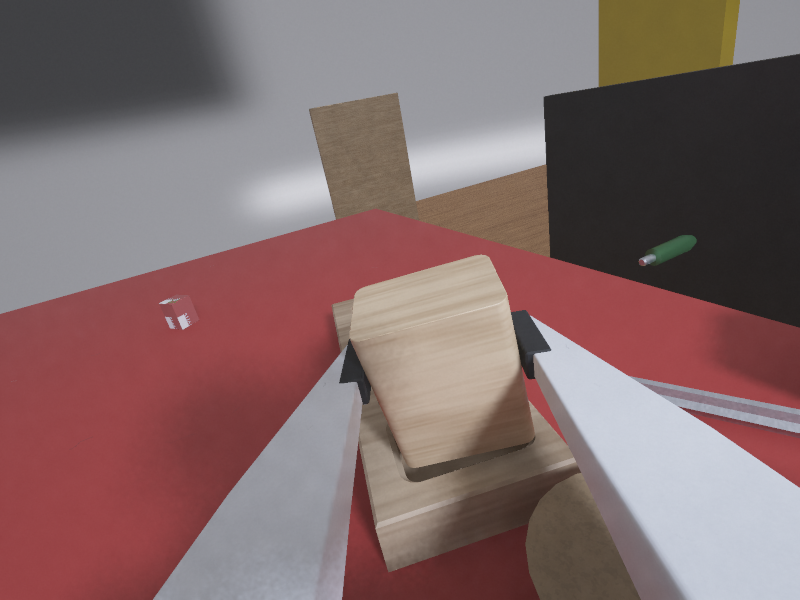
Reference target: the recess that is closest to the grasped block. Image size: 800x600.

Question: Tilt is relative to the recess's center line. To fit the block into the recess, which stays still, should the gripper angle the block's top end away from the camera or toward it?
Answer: Angle the top end 7 degrees away from the camera.

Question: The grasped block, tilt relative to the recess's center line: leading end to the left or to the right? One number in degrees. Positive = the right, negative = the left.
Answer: 6

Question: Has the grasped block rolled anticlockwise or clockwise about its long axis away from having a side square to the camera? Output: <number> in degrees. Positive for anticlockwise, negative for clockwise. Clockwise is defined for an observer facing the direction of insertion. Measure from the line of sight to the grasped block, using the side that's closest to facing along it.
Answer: -5

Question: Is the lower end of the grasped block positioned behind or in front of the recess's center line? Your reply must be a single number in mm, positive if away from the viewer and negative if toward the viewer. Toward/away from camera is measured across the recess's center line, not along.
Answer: -2.2

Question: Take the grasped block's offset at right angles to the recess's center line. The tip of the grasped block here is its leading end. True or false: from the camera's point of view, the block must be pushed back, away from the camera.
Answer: True

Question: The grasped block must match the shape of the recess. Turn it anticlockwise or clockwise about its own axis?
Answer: Anticlockwise

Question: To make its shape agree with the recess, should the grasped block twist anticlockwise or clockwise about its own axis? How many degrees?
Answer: 13 degrees anticlockwise
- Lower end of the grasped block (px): (463, 421)
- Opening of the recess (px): (456, 430)
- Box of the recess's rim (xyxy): [389, 390, 533, 480]
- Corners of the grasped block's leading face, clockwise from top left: (402, 405), (513, 377), (538, 440), (405, 470)
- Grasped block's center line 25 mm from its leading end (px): (445, 365)
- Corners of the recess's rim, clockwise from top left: (389, 422), (495, 390), (533, 440), (407, 480)
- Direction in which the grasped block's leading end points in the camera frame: [0.29, 0.82, 0.50]
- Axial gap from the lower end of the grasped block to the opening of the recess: 5.5 mm
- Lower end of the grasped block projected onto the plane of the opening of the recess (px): (465, 433)
